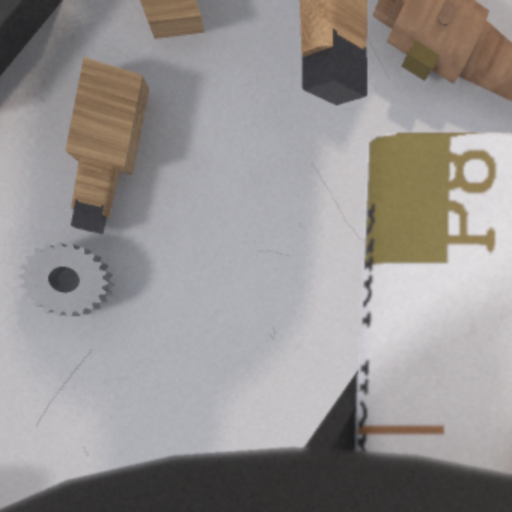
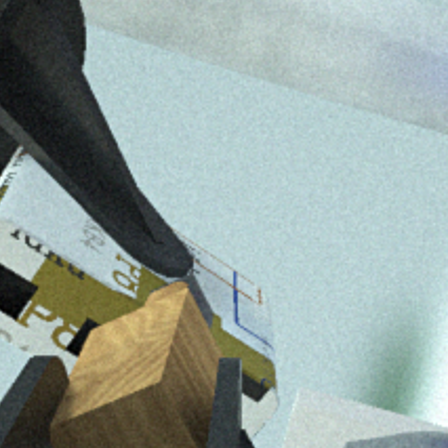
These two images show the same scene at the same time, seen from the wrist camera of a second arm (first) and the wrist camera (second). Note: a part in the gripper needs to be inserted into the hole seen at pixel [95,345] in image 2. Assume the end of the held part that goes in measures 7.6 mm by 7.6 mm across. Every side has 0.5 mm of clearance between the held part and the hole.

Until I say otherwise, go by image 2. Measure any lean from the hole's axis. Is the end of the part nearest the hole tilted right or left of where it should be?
right
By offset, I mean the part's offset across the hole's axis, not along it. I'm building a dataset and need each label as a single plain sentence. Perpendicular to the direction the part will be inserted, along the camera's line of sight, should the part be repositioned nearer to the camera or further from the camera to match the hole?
It should be repositioned further from the camera.
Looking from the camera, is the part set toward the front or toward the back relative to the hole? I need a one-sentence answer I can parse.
It is set toward the front.
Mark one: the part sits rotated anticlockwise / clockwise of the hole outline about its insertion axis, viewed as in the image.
clockwise
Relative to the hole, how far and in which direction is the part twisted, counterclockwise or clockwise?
It's twisted 28° clockwise.
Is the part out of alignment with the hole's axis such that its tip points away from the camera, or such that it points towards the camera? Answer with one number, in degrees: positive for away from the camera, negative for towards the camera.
4
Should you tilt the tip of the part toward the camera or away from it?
toward
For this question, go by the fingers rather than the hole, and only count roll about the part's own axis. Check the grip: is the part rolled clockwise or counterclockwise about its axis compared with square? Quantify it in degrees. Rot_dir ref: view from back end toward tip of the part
Counterclockwise, 25°
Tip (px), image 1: [335, 93]
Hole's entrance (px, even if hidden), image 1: [488, 219]
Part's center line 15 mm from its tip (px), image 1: [334, 8]
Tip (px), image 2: [182, 301]
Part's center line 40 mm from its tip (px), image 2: [148, 415]
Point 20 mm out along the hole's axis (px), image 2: [83, 398]
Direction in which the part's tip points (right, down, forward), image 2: [0.04, -0.48, 0.88]
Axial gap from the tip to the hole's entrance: 24 mm
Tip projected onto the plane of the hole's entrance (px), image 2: [186, 245]
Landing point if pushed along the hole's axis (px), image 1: [329, 224]
